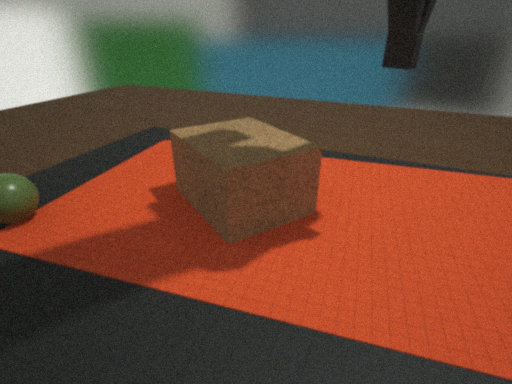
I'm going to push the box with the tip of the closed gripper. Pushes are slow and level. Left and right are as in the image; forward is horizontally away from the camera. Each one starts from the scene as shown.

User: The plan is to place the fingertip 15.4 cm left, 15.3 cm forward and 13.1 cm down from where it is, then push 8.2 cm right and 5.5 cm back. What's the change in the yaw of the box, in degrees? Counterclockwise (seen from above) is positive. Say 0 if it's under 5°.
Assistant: -38

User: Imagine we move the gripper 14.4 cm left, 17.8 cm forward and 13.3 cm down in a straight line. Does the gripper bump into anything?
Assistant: Yes.

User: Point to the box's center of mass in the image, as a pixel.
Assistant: (241, 170)

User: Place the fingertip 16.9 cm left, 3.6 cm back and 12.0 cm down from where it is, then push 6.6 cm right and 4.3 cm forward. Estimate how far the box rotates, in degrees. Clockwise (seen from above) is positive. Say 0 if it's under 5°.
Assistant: -29

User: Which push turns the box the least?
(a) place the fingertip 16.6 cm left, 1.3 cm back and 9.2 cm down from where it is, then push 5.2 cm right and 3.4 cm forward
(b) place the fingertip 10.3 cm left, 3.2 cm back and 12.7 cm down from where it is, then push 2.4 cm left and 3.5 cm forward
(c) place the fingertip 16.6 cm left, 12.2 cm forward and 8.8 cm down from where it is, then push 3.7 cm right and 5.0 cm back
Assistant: (c)
